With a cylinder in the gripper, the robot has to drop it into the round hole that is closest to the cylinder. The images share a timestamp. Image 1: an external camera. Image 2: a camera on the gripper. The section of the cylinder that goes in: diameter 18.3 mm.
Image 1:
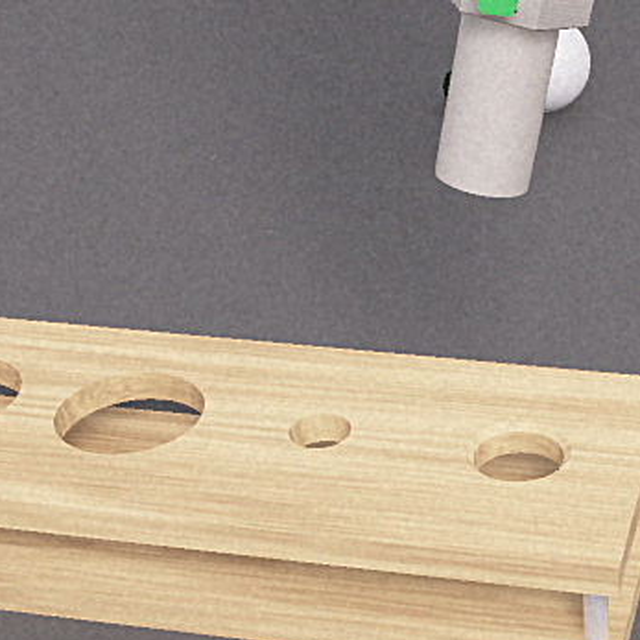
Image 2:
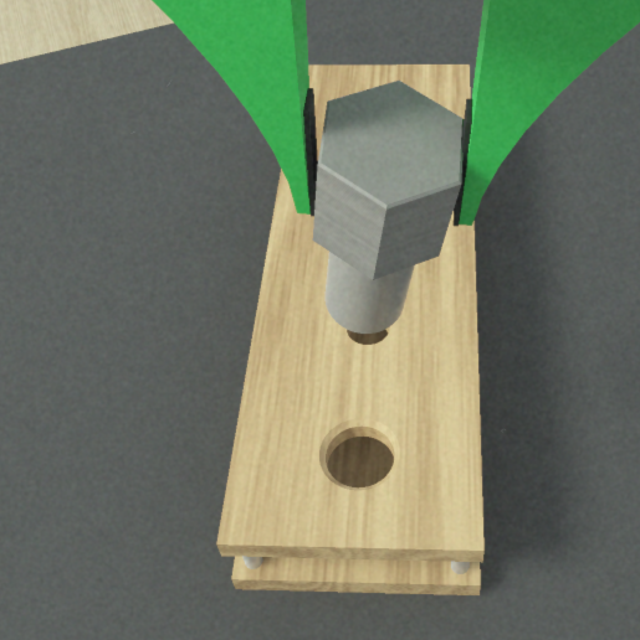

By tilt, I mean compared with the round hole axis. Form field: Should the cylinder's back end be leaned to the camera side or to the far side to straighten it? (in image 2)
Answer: The back end should be leaned 12° to the far side.

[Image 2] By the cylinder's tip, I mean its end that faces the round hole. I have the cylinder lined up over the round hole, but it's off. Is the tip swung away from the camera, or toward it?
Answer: Away from the camera.

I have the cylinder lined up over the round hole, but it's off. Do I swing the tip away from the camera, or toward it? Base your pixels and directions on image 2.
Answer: Toward the camera.

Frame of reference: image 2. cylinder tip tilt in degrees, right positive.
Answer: -7

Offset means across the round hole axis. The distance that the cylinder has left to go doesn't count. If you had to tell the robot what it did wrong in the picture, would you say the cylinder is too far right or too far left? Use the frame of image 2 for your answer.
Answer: I'd say it's too far right.

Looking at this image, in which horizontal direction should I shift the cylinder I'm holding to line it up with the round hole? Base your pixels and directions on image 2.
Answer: To the left.

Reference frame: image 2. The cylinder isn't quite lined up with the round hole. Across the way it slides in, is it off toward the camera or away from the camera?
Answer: away

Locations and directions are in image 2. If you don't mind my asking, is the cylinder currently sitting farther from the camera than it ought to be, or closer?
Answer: farther

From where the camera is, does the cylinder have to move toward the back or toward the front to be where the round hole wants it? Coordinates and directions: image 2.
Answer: front
